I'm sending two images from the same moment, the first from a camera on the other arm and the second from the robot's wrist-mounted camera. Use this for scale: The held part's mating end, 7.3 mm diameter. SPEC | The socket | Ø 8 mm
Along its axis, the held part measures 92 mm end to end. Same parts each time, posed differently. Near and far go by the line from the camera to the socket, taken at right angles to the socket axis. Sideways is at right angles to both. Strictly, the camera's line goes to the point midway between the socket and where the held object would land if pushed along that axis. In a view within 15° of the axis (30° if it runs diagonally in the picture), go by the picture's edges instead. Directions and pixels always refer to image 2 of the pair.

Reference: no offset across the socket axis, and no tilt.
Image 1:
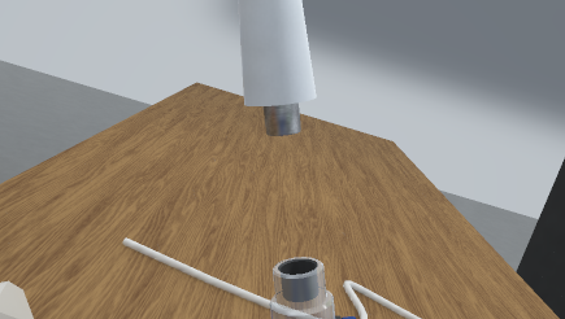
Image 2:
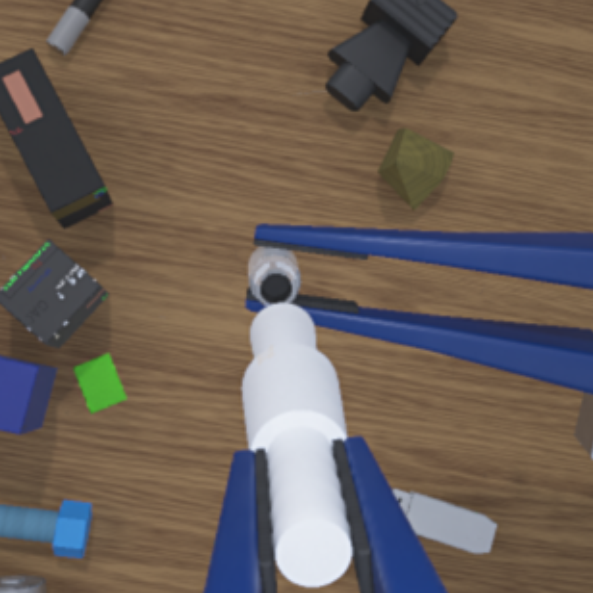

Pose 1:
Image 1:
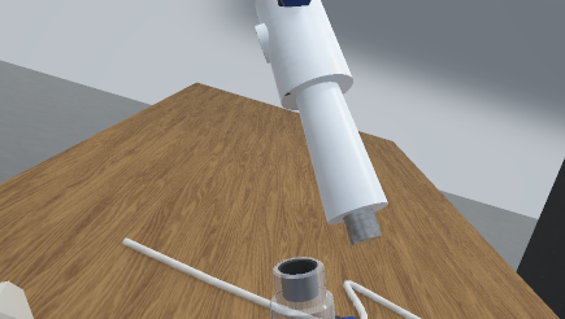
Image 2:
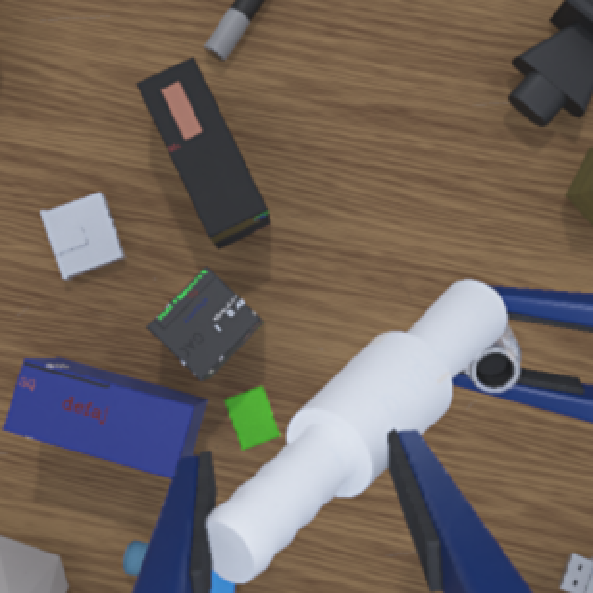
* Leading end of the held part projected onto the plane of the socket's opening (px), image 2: [484, 298]

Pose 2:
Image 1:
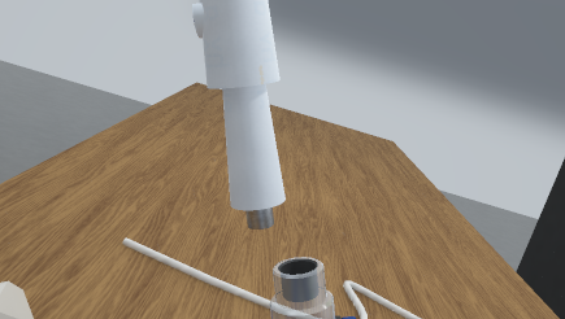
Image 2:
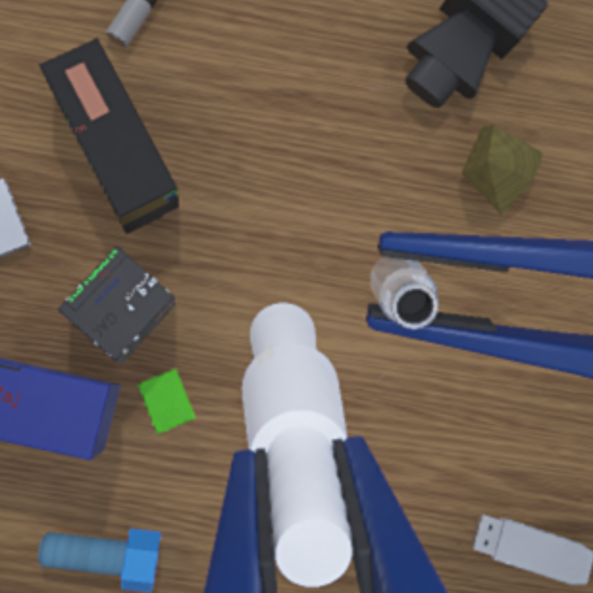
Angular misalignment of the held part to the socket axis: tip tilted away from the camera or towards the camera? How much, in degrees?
0°
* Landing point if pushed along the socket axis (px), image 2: [281, 324]

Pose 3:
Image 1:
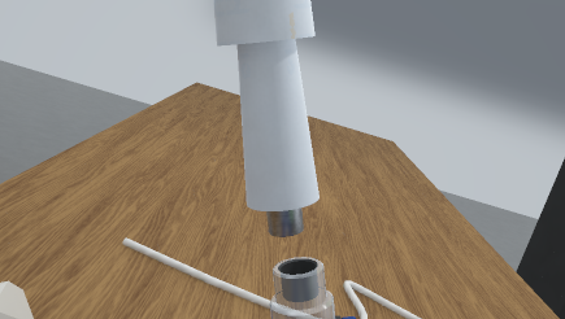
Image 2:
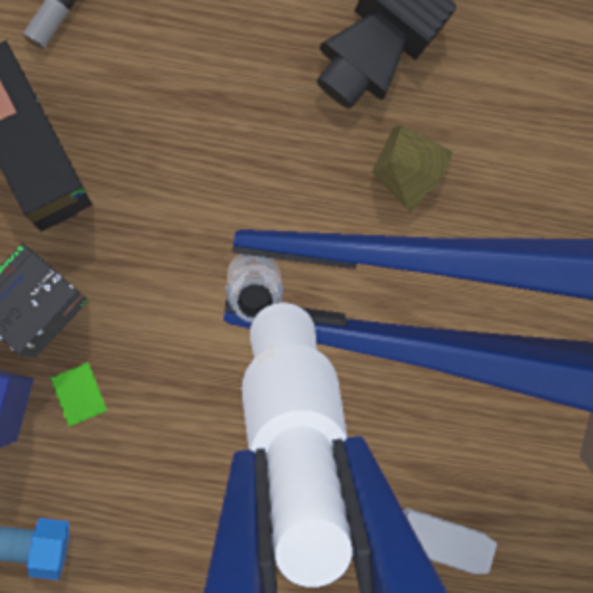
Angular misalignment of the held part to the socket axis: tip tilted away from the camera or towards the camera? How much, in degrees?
0°
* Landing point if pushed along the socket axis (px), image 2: [279, 310]

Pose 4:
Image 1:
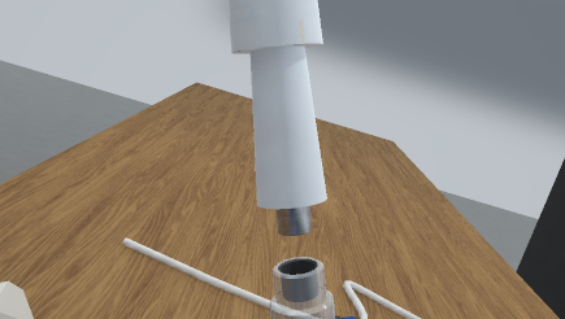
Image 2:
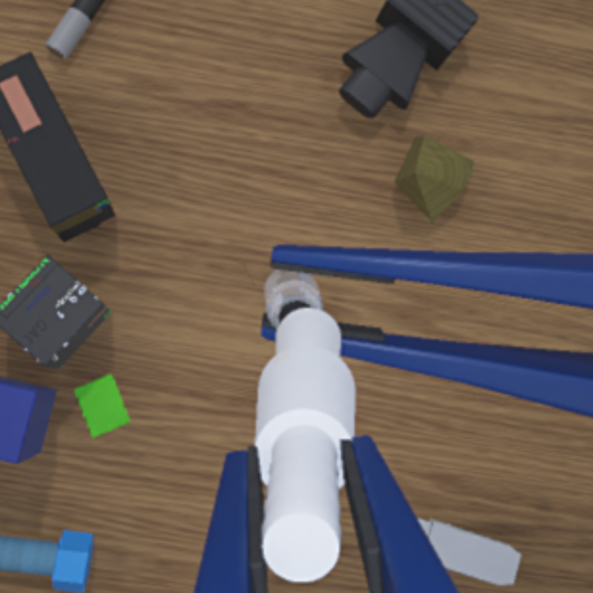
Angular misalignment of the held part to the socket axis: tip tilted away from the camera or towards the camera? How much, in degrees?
Away, 2°
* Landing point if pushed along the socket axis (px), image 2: [306, 318]

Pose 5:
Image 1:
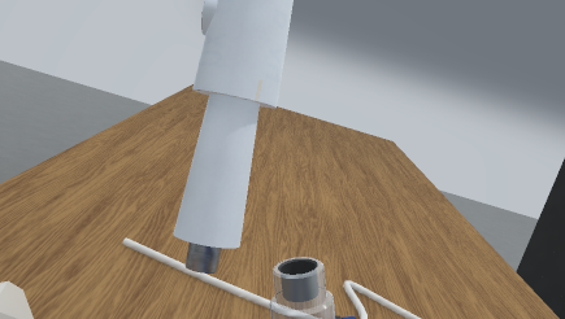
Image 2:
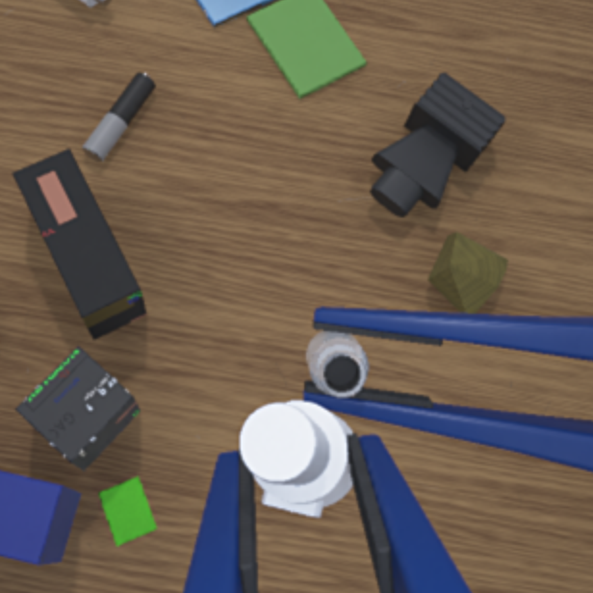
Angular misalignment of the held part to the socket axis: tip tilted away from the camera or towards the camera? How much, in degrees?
Away, 21°
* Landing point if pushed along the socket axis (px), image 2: [324, 462]
